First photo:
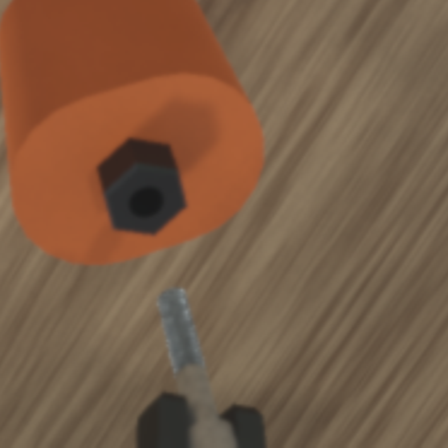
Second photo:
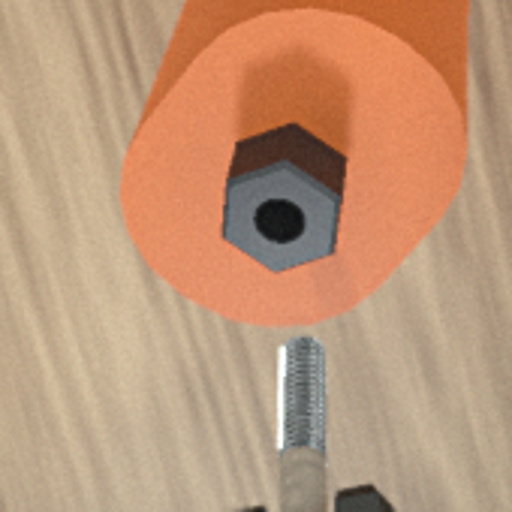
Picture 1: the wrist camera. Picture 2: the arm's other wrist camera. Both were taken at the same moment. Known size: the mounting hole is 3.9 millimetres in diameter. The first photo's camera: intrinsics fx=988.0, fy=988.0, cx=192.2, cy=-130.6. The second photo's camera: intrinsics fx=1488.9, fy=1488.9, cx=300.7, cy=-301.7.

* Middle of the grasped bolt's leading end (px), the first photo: [171, 297]
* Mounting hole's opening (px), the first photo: [146, 202]
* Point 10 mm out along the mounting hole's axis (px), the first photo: [164, 264]
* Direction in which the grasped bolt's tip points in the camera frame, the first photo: [-0.22, -0.45, 0.87]
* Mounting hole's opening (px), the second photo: [279, 220]
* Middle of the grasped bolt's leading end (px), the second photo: [303, 350]
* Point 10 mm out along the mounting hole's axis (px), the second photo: [260, 314]
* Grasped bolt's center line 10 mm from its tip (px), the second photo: [303, 482]
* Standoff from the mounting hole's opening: 10.5 mm
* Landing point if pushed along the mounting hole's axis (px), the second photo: [319, 249]
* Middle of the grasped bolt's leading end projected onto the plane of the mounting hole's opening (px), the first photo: [152, 229]
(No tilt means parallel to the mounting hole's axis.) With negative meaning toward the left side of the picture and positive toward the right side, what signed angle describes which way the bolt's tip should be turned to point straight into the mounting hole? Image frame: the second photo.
+7°
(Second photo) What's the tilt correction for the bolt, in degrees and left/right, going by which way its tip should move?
7° right
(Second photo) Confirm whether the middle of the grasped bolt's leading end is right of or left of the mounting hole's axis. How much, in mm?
Right, 3.2 mm
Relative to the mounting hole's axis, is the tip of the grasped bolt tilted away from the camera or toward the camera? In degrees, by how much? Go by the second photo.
Toward, 5°
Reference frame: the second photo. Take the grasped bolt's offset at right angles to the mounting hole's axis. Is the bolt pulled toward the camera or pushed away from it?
pushed
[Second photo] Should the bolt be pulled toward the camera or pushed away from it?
pulled
